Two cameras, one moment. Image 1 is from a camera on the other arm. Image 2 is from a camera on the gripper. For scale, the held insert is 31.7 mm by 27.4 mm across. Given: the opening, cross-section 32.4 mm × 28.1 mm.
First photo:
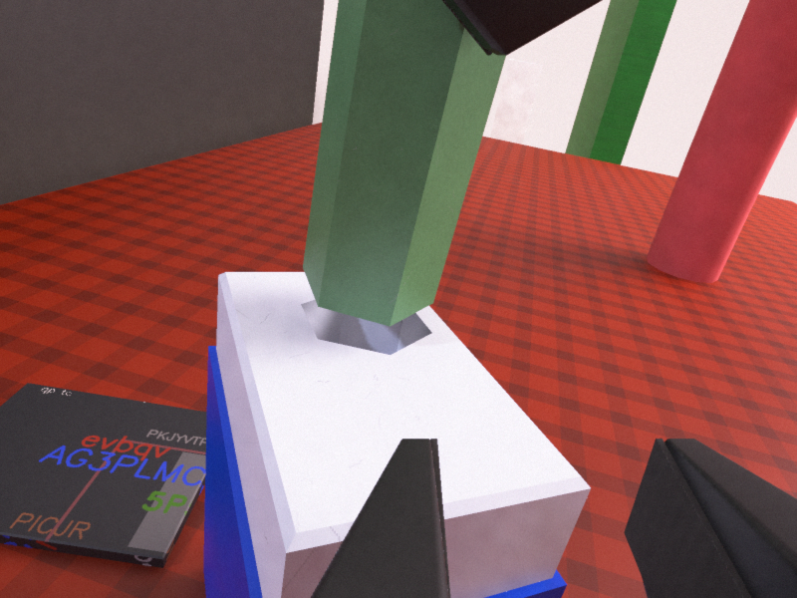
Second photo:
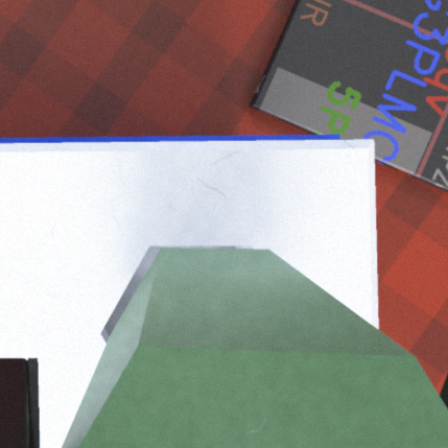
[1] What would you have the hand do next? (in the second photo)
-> Tilt the held insert's tail end 7° to the right, pivoting on its tip. Shift the held insert 0.7 mm to the left and 0.7 mm toward the bottom of the picture. Then push it straight in.
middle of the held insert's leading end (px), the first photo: x=367, y=285
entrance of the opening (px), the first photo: x=366, y=318
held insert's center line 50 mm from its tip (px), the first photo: x=415, y=59
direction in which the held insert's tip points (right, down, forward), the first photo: [-0.21, 0.82, 0.53]
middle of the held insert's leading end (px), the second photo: x=215, y=340
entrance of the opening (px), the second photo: x=201, y=333
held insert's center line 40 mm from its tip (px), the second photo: x=233, y=414
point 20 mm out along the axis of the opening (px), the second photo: x=225, y=361
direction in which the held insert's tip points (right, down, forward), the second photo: [0.18, 0.04, 0.98]
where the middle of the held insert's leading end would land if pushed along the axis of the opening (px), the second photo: x=205, y=329
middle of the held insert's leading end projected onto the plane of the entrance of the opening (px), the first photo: x=362, y=317
